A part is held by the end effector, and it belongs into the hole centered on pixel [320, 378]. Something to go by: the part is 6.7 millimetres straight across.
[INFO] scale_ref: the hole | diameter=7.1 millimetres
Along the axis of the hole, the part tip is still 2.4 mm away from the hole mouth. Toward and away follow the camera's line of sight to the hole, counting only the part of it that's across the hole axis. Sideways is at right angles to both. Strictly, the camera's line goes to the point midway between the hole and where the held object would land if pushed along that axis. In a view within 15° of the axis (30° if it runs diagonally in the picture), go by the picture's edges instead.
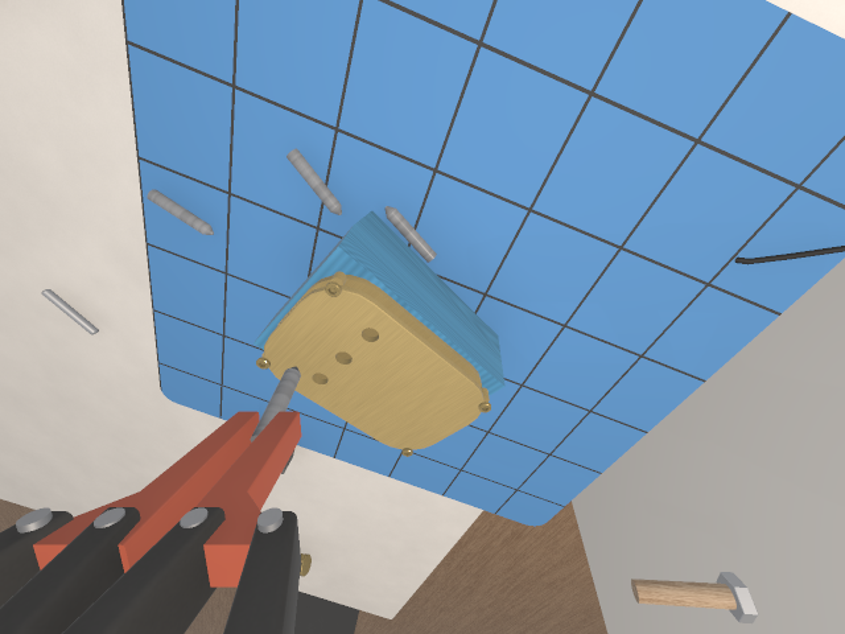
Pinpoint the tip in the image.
(295,367)
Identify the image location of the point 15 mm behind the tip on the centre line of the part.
(283,394)
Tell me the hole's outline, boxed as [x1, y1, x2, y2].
[312, 373, 328, 384]
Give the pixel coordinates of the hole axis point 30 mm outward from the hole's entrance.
(294,437)
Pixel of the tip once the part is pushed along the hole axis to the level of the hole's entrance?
(297,363)
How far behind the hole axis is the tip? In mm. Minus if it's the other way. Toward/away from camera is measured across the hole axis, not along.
-3.5
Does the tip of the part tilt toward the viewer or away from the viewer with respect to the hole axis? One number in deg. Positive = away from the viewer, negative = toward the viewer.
2
